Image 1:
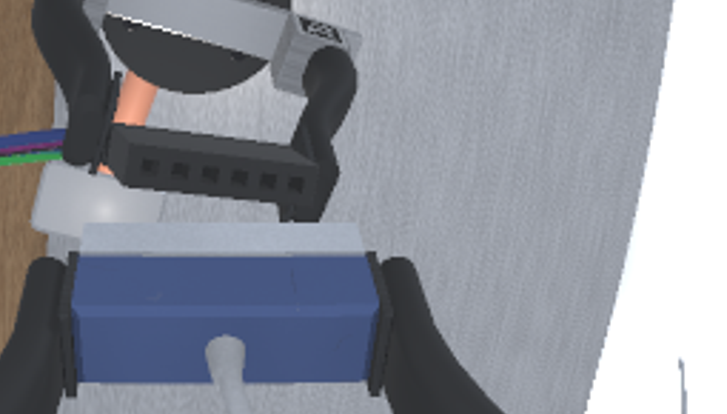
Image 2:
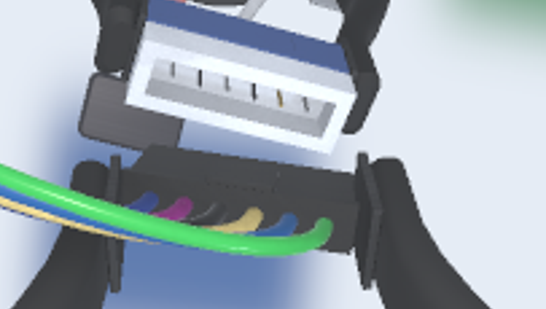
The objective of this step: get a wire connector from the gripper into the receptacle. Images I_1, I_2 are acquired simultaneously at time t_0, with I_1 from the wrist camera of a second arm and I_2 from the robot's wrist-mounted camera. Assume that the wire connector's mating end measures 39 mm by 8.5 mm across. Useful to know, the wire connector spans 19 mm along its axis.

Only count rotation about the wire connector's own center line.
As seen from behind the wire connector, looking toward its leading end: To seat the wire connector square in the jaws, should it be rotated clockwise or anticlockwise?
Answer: Anticlockwise
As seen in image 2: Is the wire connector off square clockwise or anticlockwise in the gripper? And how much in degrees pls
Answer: 6° clockwise
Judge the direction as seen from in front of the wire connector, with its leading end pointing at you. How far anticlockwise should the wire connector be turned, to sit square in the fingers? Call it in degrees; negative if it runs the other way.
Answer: -6
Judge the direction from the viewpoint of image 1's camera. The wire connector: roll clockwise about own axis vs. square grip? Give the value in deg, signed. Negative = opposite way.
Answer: -6
